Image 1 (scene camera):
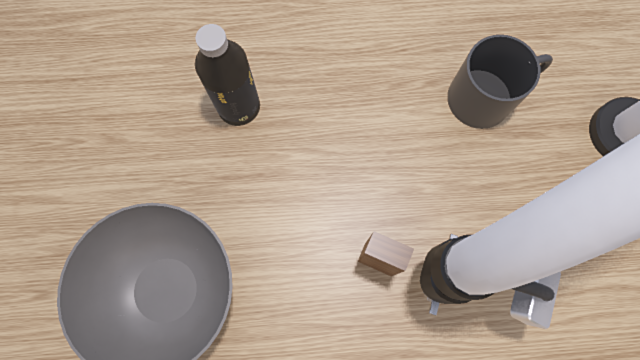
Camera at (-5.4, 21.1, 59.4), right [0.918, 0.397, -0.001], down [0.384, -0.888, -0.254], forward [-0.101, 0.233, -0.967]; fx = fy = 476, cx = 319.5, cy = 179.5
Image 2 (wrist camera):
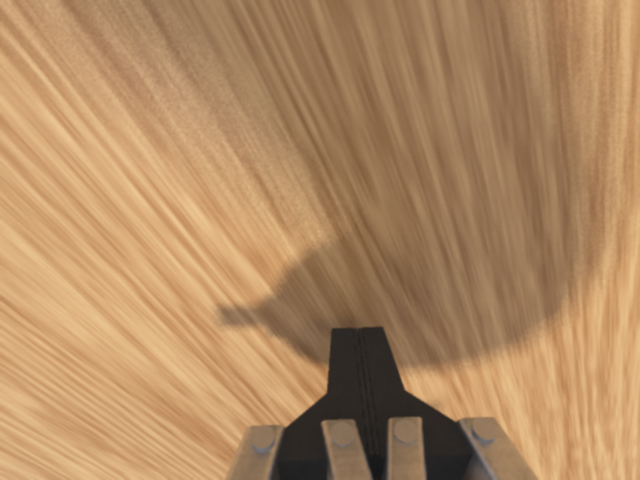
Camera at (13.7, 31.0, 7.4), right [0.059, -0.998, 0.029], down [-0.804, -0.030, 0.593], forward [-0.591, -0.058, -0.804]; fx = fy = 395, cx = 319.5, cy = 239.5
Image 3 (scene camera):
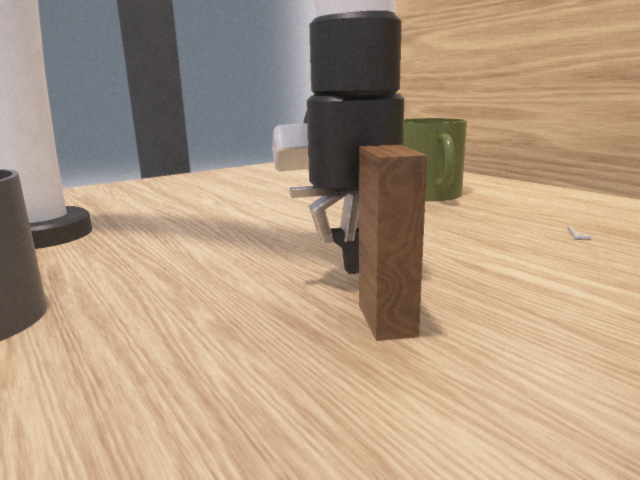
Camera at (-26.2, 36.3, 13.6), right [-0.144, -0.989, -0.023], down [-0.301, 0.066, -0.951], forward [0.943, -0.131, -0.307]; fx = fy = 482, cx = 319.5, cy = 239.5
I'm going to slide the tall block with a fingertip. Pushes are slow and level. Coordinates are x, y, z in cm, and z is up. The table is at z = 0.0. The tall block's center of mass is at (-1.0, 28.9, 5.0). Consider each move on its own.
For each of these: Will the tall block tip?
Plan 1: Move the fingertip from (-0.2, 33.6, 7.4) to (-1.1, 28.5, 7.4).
Yes
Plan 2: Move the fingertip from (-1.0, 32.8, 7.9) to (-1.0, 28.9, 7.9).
Yes
